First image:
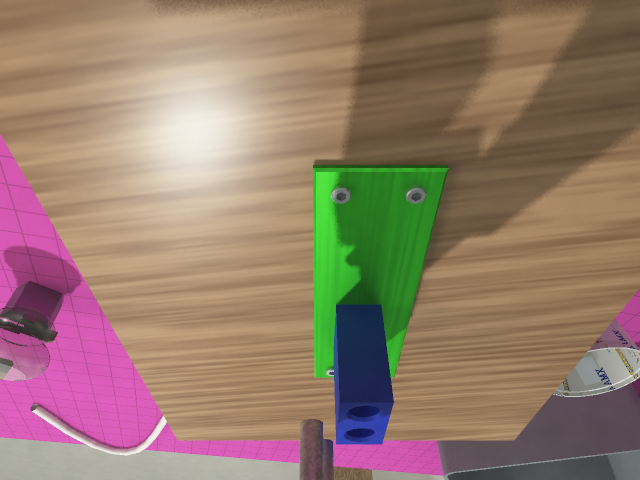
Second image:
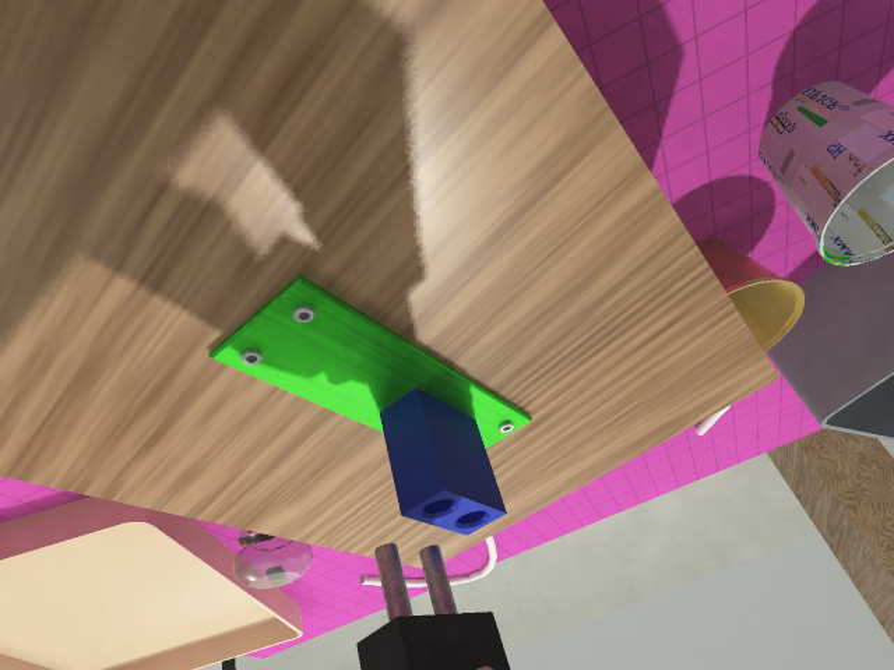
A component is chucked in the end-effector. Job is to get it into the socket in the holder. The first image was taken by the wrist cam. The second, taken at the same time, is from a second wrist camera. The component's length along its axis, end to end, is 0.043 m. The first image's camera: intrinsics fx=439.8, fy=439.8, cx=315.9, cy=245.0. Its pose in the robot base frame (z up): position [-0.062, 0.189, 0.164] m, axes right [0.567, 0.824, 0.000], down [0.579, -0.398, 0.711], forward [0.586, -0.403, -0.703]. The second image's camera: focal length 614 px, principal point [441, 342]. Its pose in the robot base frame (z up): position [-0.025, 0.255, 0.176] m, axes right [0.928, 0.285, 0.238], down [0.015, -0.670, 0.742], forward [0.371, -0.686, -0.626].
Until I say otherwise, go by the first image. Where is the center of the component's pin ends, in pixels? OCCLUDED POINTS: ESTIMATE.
[317, 433]
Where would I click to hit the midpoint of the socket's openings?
[362, 425]
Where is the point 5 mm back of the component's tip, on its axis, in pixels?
[317, 457]
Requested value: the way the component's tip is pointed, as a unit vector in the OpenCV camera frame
[0.00, -0.74, 0.67]
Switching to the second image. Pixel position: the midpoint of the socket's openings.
[456, 514]
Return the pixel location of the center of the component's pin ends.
[408, 549]
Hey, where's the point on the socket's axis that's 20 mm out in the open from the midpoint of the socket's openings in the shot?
[482, 608]
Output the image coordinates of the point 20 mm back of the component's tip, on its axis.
[432, 648]
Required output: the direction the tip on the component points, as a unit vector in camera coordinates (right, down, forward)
[-0.27, -0.76, 0.60]
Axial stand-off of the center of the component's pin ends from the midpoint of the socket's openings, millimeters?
4.0 mm
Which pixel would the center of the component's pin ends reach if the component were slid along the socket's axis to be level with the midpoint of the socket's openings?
[404, 531]
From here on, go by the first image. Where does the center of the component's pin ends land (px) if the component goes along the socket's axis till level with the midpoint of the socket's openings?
[317, 415]
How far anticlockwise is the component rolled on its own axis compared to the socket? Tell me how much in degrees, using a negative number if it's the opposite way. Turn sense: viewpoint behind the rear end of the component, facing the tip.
12
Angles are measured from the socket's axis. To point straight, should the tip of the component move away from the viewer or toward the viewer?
away
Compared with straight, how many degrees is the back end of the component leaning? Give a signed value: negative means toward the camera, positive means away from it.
+3°
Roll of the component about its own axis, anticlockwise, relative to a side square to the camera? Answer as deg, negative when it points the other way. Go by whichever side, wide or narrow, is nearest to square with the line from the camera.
11
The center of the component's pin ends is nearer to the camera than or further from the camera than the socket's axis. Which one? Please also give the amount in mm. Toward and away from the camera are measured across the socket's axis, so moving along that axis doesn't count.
nearer, 6.0 mm
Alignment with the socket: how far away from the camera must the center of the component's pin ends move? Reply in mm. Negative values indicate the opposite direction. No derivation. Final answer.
6.0
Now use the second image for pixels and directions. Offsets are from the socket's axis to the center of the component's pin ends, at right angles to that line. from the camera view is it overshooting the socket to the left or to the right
to the left
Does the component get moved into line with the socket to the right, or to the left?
right
